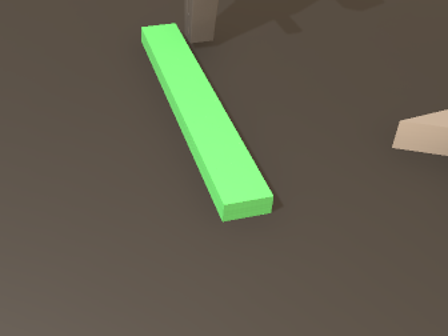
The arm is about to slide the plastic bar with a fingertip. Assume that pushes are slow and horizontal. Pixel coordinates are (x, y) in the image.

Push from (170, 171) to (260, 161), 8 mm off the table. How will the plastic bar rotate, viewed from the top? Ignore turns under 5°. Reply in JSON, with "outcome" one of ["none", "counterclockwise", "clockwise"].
{"outcome": "counterclockwise"}
